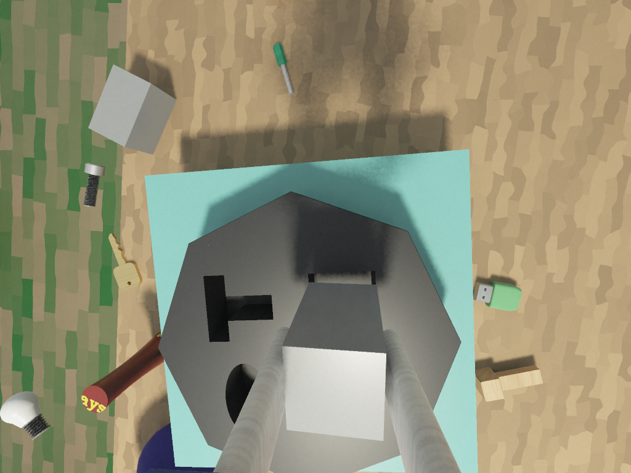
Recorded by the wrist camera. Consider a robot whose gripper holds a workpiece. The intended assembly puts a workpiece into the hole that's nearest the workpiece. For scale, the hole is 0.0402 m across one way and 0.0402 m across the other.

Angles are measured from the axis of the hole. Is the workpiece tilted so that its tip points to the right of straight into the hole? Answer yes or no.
yes
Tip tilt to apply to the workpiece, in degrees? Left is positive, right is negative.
+3°
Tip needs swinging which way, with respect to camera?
Away from the camera.
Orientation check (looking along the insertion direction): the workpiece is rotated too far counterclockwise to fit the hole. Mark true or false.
False
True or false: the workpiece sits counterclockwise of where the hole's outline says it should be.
False.
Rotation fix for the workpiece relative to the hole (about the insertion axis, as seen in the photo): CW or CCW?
CCW
